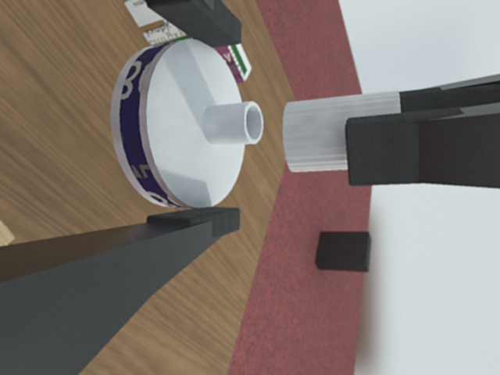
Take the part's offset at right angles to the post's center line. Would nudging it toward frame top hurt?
No
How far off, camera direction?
16 mm too close to the camera.
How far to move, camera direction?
16 mm away from the camera.
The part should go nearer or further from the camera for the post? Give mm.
Further, 16 mm.
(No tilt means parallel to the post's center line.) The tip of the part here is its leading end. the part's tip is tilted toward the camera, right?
yes
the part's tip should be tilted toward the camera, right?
no
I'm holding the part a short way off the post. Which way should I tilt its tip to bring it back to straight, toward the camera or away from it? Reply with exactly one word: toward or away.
away
